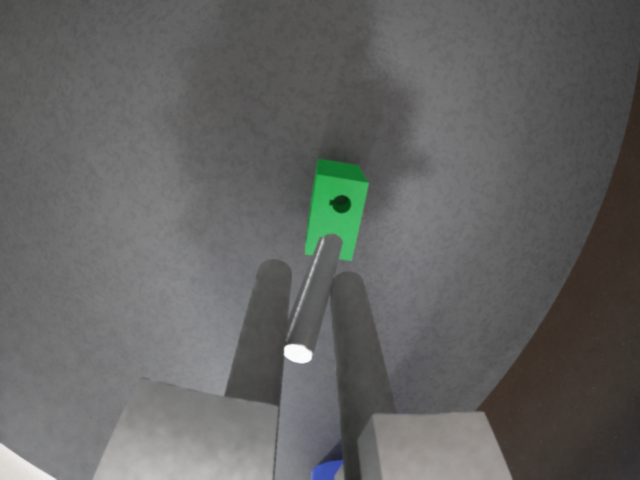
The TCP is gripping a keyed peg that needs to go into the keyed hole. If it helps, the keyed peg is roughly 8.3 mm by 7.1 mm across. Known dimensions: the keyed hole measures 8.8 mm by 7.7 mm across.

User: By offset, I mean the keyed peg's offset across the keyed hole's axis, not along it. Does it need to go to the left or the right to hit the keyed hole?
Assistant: right
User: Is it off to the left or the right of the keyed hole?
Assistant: left
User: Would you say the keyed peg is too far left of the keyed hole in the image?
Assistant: Yes
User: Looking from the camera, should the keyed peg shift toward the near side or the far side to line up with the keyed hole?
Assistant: Near side
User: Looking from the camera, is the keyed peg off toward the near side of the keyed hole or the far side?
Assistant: Far side
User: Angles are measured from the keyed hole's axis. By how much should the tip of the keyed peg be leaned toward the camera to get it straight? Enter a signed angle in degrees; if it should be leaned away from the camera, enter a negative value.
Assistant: -6.7°
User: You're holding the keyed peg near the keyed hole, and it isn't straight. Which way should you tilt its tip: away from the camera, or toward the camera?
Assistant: away
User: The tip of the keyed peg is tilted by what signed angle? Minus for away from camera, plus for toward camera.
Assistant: +6.7°
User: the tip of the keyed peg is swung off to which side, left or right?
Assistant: right
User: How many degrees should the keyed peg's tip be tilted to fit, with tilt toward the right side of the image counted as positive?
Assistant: -12.5°
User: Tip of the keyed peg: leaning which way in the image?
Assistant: Right
